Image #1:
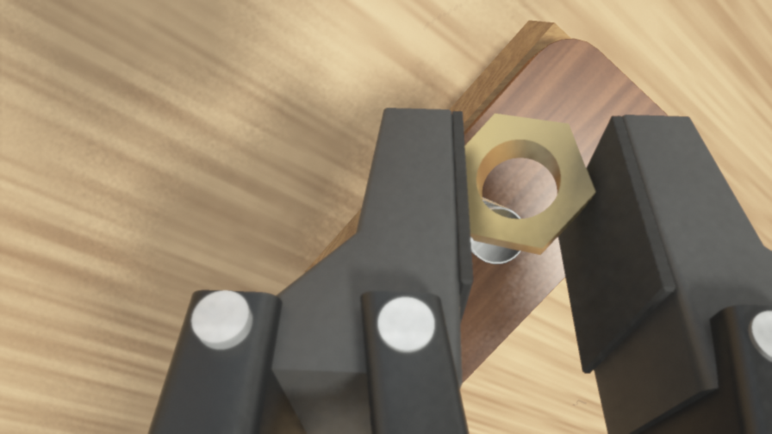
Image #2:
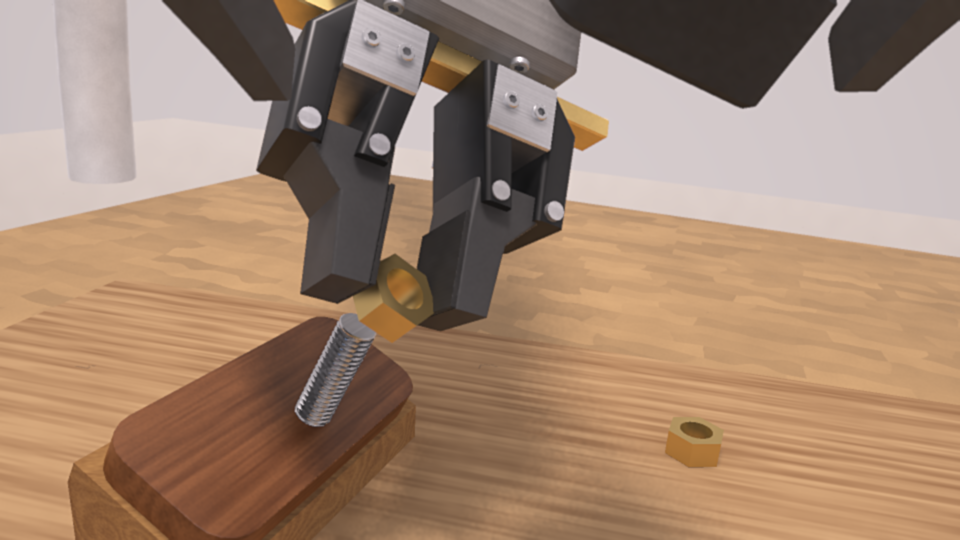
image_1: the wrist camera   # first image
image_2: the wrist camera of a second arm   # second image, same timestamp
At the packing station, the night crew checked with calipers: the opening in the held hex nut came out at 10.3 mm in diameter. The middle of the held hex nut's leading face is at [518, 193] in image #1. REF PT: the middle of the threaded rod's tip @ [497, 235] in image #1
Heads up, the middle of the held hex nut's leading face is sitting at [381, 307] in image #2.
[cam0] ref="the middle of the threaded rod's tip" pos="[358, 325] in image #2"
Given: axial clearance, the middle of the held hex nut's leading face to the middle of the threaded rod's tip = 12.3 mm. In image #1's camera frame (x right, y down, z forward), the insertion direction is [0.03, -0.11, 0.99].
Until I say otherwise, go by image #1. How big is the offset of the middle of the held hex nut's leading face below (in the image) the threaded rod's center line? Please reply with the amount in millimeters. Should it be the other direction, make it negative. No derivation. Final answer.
-7.9

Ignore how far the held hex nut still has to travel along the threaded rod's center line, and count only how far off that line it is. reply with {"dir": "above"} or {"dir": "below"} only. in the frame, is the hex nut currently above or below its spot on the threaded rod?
{"dir": "above"}

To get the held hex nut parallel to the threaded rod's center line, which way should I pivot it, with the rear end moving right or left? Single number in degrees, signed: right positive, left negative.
14

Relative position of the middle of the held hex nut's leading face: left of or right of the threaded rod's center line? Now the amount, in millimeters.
0.5 mm right

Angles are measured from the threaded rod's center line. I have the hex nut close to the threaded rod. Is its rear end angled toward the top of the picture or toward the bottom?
Top

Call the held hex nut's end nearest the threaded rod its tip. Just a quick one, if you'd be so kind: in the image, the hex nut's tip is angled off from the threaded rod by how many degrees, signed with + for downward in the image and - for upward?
+16°
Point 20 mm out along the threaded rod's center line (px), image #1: [527, 258]
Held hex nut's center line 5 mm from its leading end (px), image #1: [518, 185]
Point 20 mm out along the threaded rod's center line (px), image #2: [392, 261]
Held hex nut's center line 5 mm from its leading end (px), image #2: [395, 296]
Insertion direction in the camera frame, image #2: [-0.46, 0.78, 0.43]
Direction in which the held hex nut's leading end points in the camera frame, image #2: [-0.70, 0.51, 0.51]
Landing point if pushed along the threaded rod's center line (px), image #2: [360, 346]
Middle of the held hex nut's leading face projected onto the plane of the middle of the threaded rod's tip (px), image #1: [501, 188]
